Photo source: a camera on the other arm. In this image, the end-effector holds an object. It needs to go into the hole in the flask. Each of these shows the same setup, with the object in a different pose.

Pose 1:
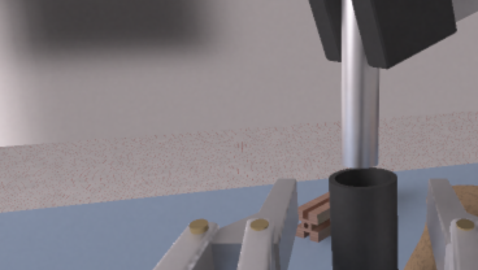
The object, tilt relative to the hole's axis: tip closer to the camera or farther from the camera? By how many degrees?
Closer, 3.6°
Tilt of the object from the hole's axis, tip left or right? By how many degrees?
Left, 2.2°
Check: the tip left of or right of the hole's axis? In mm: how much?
Left, 1 mm
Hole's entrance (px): [362, 177]
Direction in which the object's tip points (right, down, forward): [-0.01, 0.99, 0.14]

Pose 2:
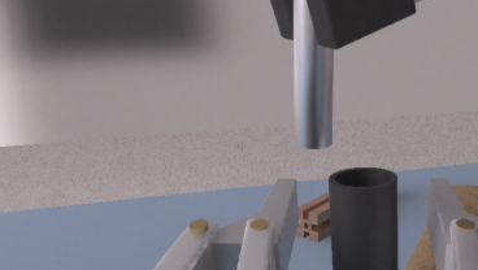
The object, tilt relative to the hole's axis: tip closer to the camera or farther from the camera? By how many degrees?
Farther, 4.6°
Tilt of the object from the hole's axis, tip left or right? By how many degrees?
Left, 3.3°
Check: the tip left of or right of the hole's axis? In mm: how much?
Left, 13 mm
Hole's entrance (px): [362, 177]
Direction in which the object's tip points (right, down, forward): [-0.04, 0.96, 0.27]

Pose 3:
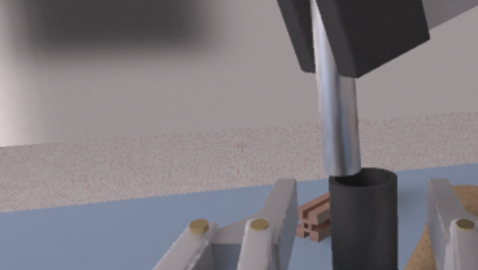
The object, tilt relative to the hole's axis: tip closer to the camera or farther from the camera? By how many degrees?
Farther, 0.8°
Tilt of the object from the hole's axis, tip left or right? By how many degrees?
Right, 2.0°
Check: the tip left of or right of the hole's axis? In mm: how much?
Left, 5 mm
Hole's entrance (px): [362, 177]
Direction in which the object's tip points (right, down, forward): [0.06, 0.97, 0.22]

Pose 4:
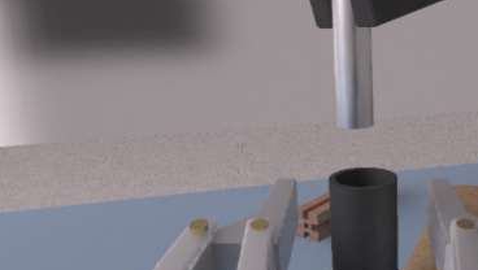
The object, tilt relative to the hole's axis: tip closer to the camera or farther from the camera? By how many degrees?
0.0°
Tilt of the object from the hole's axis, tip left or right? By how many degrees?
0.0°
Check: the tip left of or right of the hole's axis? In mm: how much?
Left, 2 mm
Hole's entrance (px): [362, 177]
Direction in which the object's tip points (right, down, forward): [0.03, 0.98, 0.20]
